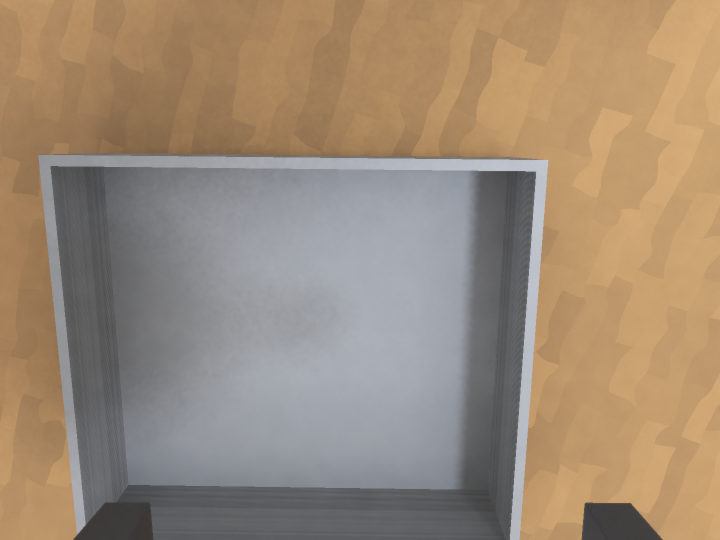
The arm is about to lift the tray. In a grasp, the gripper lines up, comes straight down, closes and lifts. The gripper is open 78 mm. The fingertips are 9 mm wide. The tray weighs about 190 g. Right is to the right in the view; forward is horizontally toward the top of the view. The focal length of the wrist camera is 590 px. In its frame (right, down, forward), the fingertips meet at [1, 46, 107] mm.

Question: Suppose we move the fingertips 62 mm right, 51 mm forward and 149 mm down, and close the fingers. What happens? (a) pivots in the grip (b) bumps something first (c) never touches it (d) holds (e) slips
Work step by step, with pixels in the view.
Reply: Open fingertips: [422, 186] and [613, 185]
Their height above the table: 18 mm
Way in: clear.
The fingers overlap it by 29 mm from their tips.
Width at the pads: 3 mm
Once gripped, the pads press on it head-on.
Weight: about 190 g
Center of mass: [303, 344], 113 mm horizontally from the middle of where it's gripped
The pads can hold that.
Answer: d
